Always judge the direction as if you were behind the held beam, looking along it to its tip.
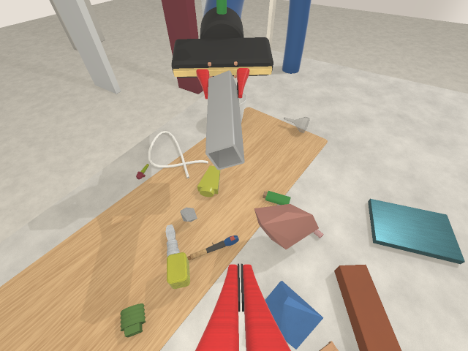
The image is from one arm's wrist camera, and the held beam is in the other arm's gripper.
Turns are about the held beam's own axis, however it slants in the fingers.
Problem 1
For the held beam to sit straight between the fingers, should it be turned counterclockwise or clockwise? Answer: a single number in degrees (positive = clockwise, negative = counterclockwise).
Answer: -21
